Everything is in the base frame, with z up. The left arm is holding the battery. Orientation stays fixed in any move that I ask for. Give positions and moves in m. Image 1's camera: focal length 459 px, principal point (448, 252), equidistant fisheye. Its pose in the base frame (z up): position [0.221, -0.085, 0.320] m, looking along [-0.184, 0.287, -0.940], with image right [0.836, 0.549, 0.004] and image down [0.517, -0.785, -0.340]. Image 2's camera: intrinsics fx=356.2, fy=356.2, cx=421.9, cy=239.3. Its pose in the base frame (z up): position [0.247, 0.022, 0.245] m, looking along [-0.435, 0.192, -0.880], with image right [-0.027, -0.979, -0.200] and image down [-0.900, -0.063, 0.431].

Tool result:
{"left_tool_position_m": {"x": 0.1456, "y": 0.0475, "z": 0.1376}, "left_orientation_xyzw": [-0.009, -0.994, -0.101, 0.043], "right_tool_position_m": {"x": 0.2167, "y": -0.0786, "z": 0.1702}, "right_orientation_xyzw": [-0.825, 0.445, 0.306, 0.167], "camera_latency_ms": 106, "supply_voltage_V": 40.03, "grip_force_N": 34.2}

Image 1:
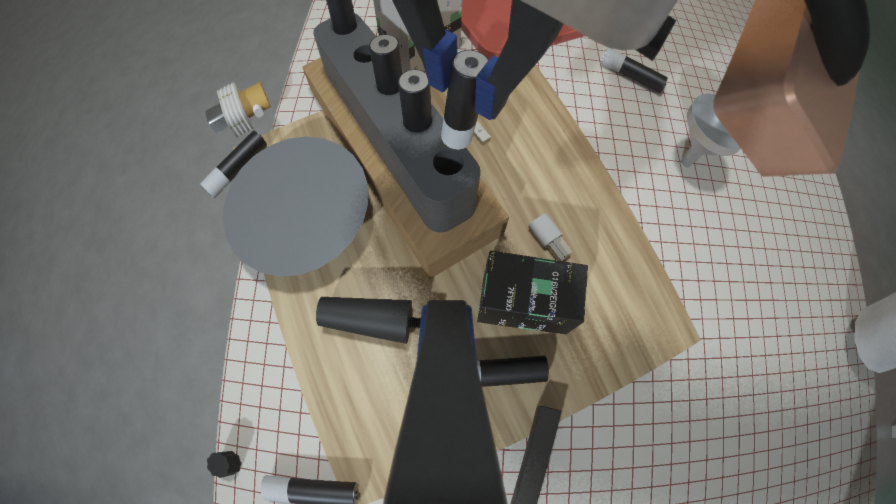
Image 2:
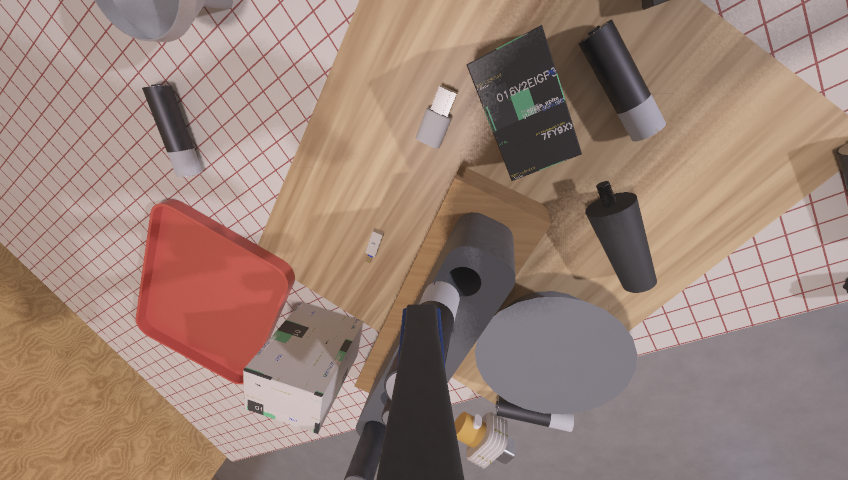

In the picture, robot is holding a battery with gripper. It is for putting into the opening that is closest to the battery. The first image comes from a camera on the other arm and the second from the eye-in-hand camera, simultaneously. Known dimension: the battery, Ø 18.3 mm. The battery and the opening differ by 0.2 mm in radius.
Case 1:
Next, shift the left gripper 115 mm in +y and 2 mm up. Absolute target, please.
{"x": 0.1456, "y": 0.1625, "z": 0.1396}
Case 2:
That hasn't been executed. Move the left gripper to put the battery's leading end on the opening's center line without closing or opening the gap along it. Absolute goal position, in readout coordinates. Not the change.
{"x": 0.1463, "y": 0.0378, "z": 0.1376}
